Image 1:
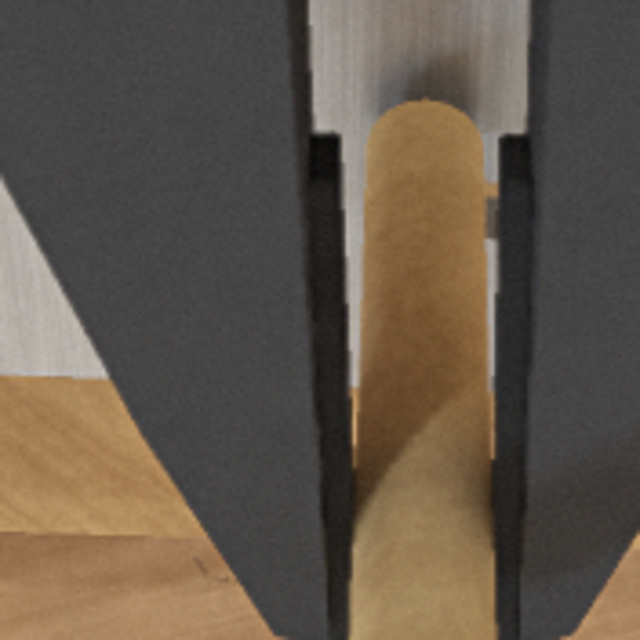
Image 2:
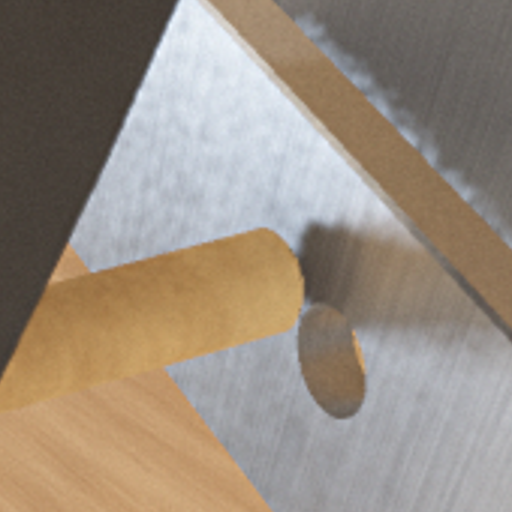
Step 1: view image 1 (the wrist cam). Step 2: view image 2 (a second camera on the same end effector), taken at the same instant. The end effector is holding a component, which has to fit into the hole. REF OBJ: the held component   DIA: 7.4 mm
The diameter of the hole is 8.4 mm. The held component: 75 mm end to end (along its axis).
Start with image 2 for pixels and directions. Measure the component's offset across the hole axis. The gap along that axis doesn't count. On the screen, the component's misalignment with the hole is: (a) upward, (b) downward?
(a) upward
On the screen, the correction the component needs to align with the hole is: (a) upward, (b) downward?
(b) downward
